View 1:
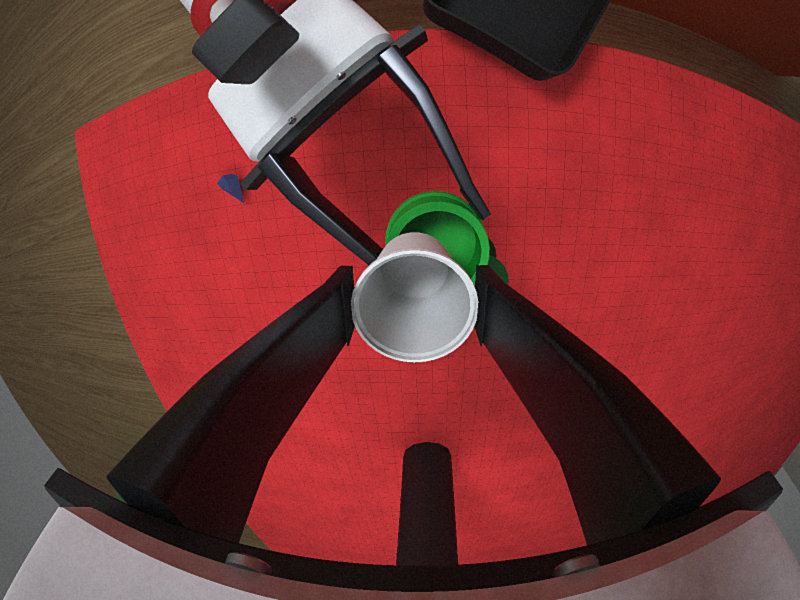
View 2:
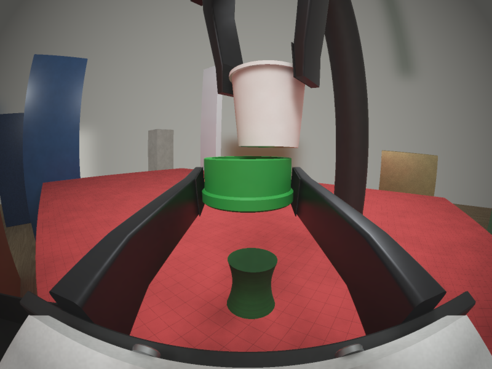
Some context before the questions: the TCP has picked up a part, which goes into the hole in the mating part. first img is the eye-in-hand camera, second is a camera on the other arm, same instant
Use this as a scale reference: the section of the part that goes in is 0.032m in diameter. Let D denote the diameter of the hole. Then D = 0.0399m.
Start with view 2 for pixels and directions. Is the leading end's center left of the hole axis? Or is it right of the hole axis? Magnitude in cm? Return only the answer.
right, 1.1 cm
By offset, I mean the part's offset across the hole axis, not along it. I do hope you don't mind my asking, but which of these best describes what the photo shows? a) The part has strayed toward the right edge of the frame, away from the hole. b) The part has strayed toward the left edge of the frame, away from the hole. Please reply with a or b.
a
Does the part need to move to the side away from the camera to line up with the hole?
Yes
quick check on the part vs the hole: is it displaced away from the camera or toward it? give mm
toward the camera, 3 mm
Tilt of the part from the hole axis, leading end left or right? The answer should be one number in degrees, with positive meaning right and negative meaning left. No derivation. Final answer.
-1
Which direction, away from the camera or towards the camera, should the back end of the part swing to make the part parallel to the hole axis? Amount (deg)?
towards, 1°
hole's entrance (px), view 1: [438, 253]
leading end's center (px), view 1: [414, 267]
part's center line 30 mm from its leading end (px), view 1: [414, 298]
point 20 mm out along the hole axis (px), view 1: [441, 269]
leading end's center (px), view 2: [268, 146]
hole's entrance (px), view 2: [247, 157]
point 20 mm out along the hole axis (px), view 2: [247, 121]
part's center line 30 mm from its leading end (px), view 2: [268, 92]
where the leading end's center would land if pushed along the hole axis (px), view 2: [268, 157]
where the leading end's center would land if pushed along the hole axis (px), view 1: [414, 262]
